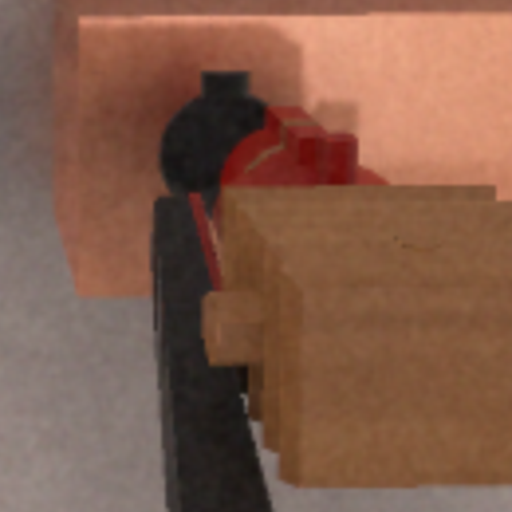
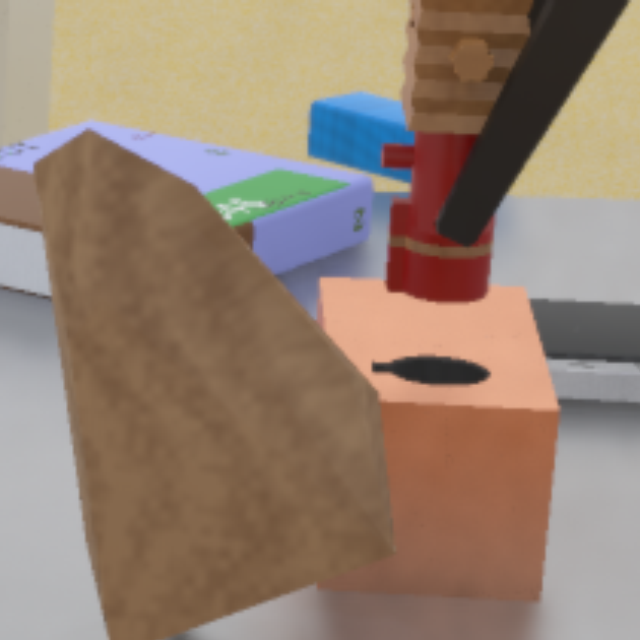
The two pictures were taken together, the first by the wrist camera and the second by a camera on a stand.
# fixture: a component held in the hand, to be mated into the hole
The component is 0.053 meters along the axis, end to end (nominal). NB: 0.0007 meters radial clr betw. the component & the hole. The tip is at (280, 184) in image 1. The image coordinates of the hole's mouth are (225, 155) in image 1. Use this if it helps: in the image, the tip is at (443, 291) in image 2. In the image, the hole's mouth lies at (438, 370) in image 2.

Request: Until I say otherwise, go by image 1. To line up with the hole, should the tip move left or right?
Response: Left
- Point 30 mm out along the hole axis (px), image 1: (288, 237)
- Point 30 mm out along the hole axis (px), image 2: (454, 187)
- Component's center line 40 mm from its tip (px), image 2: (465, 43)
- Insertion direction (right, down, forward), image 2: [-0.03, 0.93, 0.38]
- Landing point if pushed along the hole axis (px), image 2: (437, 363)
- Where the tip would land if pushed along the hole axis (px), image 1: (255, 155)
